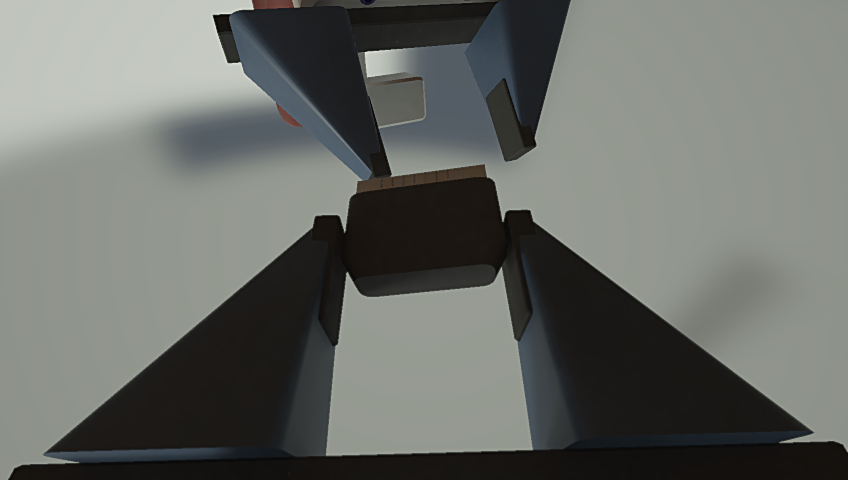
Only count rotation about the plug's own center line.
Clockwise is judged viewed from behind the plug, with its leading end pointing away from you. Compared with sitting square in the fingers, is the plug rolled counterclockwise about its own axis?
Yes
